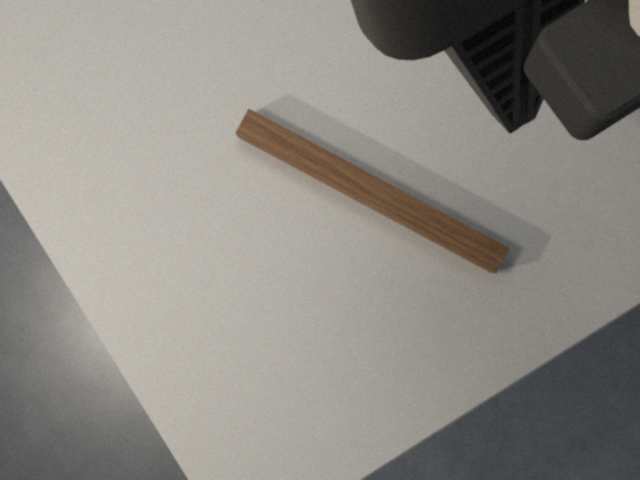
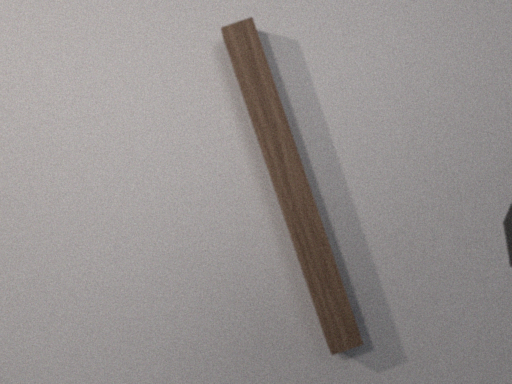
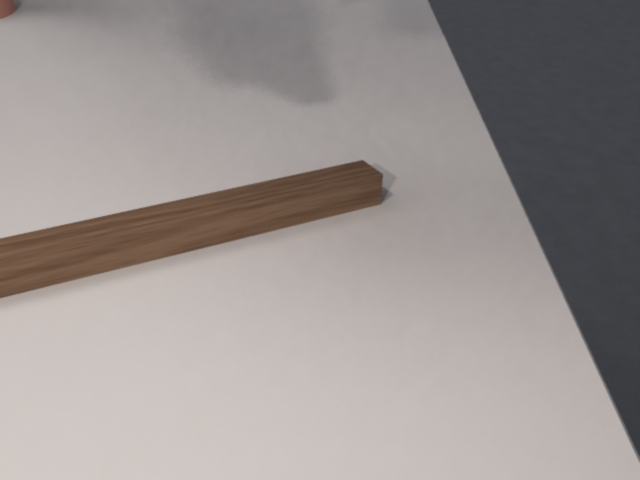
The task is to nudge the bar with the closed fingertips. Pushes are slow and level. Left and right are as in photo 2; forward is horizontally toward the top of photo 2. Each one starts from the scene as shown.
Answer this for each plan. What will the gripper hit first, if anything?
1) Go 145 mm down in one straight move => The table
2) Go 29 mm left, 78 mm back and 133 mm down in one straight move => The bar
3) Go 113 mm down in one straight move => Nothing
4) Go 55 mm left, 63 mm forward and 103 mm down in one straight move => Nothing
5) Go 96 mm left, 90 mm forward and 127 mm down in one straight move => The bar
